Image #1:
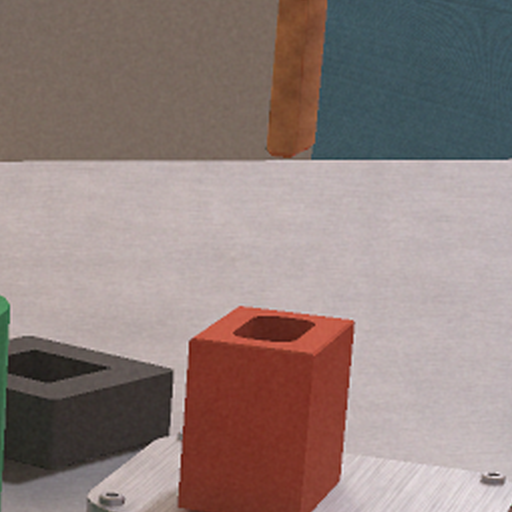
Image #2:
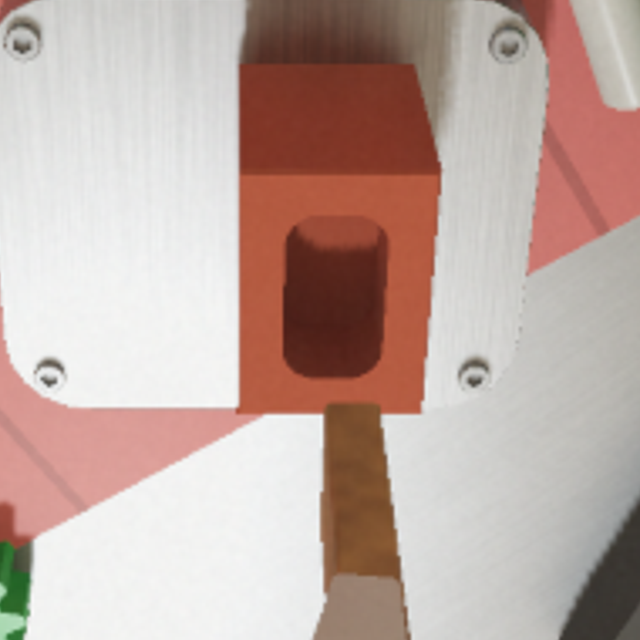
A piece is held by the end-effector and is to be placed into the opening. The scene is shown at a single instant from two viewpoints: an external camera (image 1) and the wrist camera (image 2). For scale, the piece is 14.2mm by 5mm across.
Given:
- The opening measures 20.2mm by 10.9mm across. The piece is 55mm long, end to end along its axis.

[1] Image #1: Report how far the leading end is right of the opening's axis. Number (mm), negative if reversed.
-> 0.2

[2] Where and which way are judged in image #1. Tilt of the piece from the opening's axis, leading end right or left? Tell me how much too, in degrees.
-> left, 0.3 deg

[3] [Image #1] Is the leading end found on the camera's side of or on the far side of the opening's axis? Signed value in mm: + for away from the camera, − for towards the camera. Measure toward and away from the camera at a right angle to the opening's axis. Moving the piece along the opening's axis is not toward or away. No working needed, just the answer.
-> -0.5

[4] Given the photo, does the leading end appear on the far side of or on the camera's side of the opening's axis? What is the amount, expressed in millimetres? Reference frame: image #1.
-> camera's side, 0.5 mm

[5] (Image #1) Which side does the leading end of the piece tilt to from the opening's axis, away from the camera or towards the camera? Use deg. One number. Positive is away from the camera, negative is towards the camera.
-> 0.1

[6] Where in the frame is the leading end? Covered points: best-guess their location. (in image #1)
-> (290, 152)

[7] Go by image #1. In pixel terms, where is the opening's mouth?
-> (274, 328)

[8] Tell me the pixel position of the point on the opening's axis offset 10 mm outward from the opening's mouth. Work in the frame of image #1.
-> (279, 269)

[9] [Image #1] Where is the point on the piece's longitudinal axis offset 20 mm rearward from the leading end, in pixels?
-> (301, 28)

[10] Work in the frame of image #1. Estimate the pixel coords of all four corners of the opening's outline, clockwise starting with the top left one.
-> (227, 336), (258, 313), (320, 321), (291, 344)

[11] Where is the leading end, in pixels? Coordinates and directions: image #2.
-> (348, 461)

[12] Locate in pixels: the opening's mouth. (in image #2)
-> (334, 299)

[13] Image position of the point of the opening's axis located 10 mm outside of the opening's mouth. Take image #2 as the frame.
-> (339, 349)

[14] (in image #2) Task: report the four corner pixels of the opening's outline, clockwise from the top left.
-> (285, 215), (391, 215), (380, 378), (281, 378)

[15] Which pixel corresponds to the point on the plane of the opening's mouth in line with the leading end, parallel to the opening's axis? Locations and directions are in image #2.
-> (331, 296)

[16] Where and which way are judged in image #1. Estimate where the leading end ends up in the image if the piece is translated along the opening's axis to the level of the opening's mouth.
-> (275, 329)
